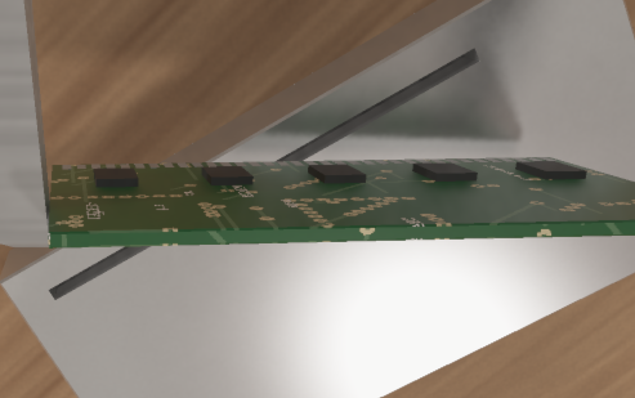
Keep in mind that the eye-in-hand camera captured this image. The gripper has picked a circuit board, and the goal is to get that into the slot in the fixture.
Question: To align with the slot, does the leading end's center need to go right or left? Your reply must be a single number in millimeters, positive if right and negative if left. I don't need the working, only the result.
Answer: -6.2
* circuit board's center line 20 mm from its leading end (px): (347, 192)
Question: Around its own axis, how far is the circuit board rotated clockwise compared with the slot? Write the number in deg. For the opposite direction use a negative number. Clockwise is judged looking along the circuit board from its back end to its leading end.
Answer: 30
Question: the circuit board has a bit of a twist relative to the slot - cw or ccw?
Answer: cw
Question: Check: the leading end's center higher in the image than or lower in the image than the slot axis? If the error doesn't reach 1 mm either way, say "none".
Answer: higher
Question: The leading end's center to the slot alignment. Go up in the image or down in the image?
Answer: down
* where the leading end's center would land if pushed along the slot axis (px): (294, 156)
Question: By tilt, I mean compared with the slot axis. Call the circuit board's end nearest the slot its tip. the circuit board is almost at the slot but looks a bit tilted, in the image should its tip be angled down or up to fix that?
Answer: its tip should be angled up.
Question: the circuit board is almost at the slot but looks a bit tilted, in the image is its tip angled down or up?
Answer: its tip is angled down.
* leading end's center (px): (304, 166)
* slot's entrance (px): (252, 181)
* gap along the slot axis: 7.4 mm
